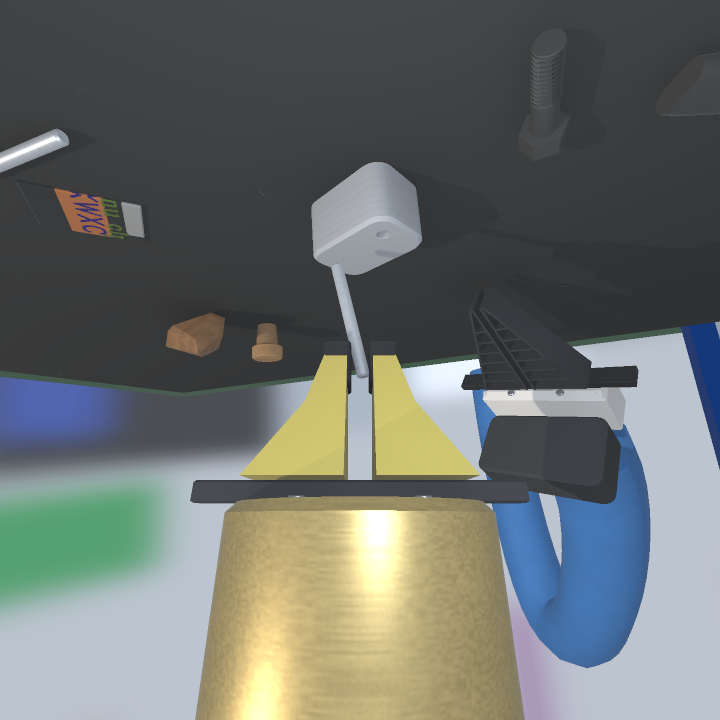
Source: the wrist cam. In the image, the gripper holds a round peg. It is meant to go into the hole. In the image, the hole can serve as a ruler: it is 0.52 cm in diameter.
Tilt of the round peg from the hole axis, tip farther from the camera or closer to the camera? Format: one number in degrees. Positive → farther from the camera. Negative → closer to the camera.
6
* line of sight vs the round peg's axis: 57°
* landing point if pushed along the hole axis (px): (335, 244)
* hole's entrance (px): (383, 234)
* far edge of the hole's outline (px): (383, 238)
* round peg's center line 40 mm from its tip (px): (360, 364)
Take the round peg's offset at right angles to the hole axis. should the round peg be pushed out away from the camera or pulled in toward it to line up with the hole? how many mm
pulled in toward the camera, 4 mm
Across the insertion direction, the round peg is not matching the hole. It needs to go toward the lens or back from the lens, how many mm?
Toward the lens, 4 mm.
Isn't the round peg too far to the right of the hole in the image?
No
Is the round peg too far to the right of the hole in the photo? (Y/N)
N
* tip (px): (336, 265)
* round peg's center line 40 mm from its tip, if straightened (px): (343, 370)
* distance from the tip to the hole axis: 19 mm
